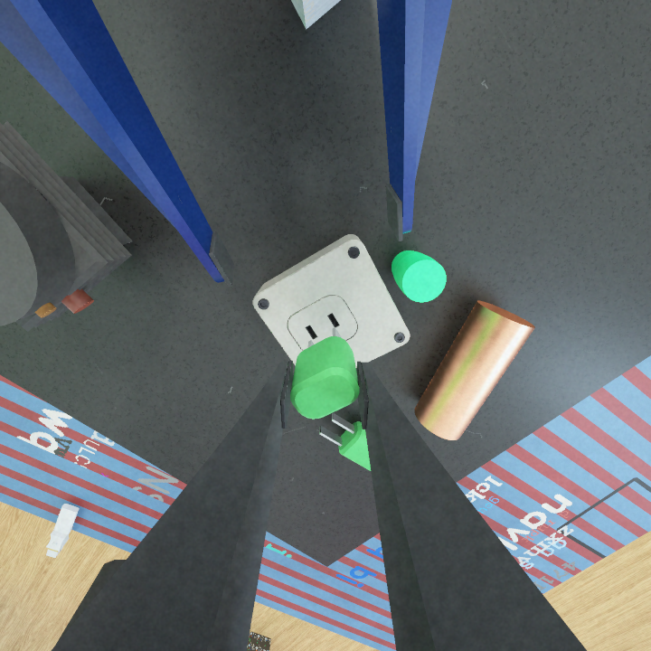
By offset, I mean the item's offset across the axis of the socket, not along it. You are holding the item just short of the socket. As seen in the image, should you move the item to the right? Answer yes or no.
No
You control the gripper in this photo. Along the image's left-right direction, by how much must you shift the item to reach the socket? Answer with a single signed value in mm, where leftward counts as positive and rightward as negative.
+1.5 mm
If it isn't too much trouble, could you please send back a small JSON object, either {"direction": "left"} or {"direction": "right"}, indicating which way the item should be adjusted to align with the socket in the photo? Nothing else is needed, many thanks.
{"direction": "left"}
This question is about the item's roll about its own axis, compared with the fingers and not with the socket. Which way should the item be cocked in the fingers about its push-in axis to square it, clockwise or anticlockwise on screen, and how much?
clockwise, 31°
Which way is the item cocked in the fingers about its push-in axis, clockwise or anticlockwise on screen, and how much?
anticlockwise, 31°
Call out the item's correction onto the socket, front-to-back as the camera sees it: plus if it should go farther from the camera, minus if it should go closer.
-1.4 mm
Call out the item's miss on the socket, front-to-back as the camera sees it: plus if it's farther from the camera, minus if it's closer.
+1.4 mm
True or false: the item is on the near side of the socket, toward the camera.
False
